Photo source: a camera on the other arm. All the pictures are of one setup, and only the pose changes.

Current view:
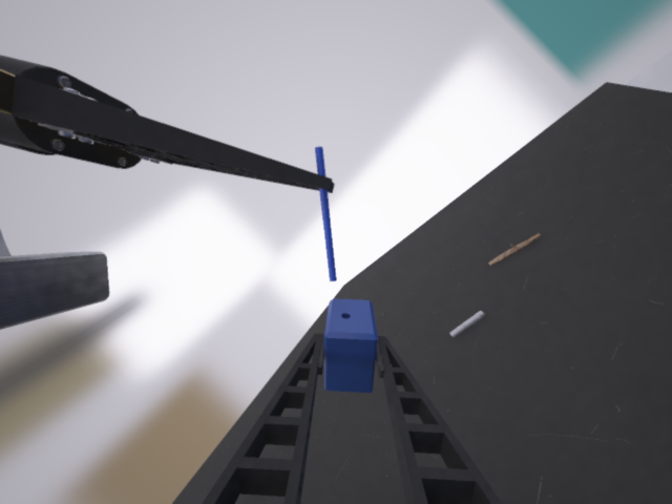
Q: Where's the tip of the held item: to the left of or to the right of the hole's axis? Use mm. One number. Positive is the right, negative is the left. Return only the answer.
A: -7.6

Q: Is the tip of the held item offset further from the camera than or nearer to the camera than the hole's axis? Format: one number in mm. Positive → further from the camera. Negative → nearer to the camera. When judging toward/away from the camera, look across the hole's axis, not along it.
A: -2.8

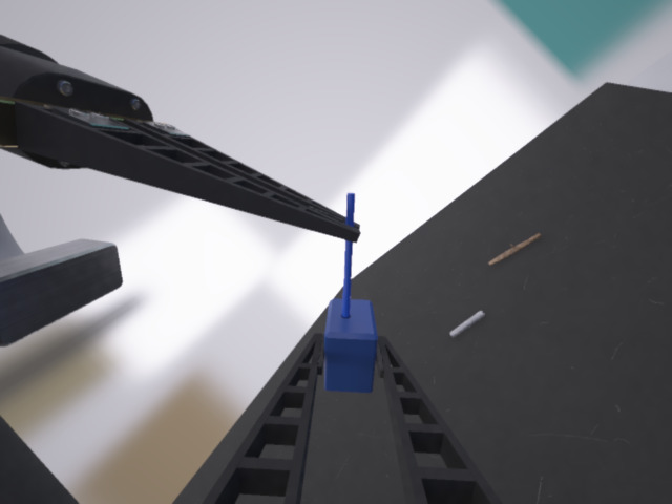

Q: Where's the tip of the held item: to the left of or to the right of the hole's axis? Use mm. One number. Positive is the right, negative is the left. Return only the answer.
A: 0.0

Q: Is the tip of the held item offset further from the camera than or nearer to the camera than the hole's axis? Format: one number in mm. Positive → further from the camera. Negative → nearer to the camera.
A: 0.0
